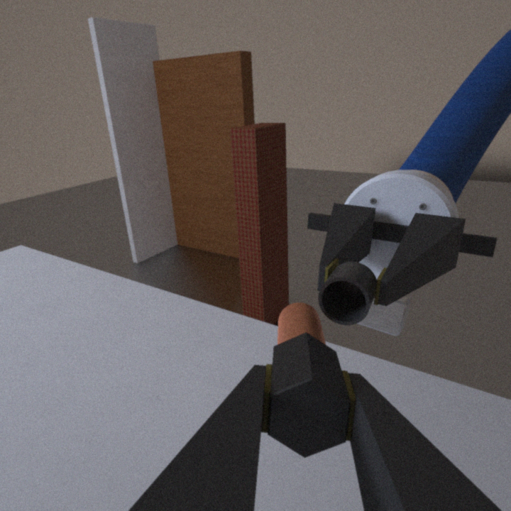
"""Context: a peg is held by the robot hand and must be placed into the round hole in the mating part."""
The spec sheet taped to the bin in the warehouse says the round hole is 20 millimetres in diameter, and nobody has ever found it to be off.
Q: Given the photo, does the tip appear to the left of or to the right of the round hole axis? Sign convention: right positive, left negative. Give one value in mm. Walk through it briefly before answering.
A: Tip at [299, 320], round hole at [343, 301]
Gap along the axis ≈ 3.0 mm
Pushed straight in, it lands at [301, 318]
Its miss has a component of 41.7 px left
Scale that way ≈ 2.14 px/mm
Offset = 41.7 / 2.14 = 19.5 mm
So: -19.5
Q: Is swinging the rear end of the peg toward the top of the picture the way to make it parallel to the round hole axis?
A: No
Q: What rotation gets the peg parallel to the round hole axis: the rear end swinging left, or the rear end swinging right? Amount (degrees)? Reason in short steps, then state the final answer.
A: Tip at [299, 320]
50 mm back along its center line: [304, 373]
If it were straight, that would be at [255, 380]
The difference has a component of 46.8 px right
At about 2.72 px/mm, that's 46.8 / 2.72 = 17.2 mm
Its rear end leans asin(17.2 / 50) = 20° that way, so its tip points left
So: Left, 20°
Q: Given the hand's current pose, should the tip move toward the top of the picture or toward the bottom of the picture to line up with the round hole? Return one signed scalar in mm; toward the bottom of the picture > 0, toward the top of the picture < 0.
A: -12.5
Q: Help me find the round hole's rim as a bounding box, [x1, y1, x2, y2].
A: [321, 280, 366, 321]
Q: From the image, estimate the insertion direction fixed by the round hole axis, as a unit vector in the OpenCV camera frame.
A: [0.41, -0.29, 0.86]
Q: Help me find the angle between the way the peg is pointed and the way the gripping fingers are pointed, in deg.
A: 0°
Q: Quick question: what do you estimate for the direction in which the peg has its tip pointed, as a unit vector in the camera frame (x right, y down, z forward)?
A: [0.07, -0.21, 0.98]
